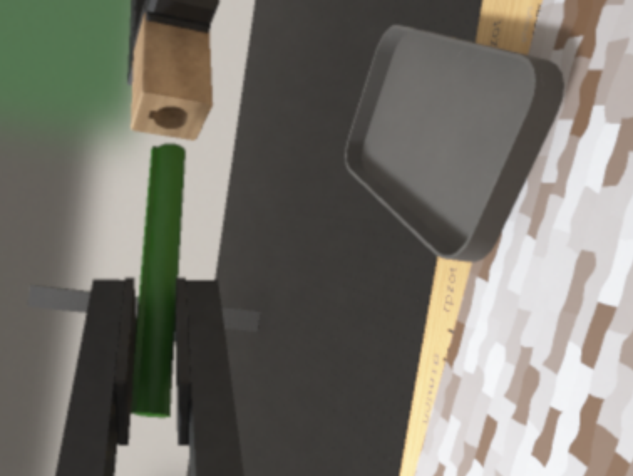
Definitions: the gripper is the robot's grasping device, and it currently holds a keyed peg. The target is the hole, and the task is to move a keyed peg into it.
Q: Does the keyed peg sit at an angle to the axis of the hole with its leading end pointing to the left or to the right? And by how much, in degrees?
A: 4° right
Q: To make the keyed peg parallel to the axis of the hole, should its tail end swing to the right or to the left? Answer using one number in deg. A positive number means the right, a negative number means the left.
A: 4
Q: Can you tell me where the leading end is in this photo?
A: (171, 151)
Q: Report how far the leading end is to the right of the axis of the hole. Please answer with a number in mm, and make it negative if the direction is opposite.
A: 0.0
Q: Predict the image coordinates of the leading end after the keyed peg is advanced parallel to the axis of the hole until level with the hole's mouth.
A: (171, 135)
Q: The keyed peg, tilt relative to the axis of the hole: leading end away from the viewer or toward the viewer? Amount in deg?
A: 5° toward
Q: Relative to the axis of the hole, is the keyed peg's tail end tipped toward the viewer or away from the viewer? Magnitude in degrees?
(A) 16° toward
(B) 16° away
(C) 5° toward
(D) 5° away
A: D
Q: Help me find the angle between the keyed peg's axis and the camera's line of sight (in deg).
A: 58
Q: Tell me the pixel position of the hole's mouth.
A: (170, 117)
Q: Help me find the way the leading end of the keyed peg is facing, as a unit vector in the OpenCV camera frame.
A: [0.06, -0.92, 0.38]
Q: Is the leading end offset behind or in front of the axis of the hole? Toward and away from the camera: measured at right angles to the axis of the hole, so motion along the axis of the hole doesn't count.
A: Behind
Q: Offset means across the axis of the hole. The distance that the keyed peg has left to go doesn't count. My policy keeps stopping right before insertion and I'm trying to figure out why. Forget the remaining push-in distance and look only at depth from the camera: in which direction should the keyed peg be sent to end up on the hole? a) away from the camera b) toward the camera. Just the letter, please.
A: b
